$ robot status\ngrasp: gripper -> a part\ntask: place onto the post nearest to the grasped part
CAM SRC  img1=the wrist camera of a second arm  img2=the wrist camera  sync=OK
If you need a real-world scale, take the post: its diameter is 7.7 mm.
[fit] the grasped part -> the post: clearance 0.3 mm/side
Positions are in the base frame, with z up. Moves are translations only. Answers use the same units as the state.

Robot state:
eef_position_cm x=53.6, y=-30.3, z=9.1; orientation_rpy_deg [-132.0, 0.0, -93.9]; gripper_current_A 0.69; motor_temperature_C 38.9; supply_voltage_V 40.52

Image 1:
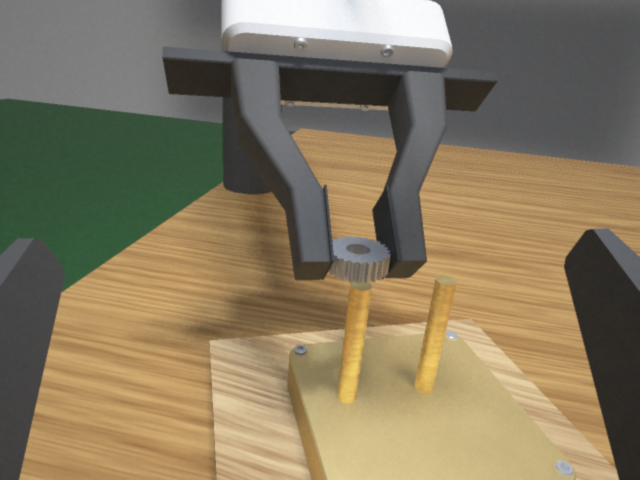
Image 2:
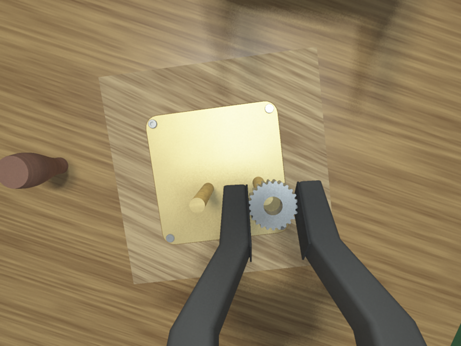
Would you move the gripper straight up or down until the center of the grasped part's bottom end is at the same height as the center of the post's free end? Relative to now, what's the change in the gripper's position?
x=0.0, y=0.0, z=-0.6
